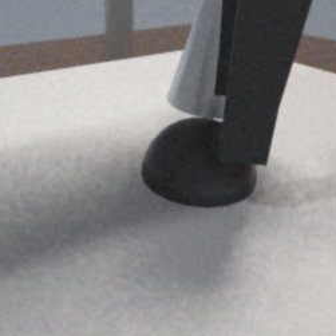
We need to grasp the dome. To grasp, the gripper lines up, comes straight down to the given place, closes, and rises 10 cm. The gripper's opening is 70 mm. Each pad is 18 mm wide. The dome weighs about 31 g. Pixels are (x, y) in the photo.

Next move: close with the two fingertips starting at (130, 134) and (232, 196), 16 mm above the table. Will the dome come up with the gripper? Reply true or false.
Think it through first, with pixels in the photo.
Way in: clear.
The fingers overlap it by 10 mm from their tips.
They meet a corner or a slope.
That's too steep for friction to hold.
Answer: false
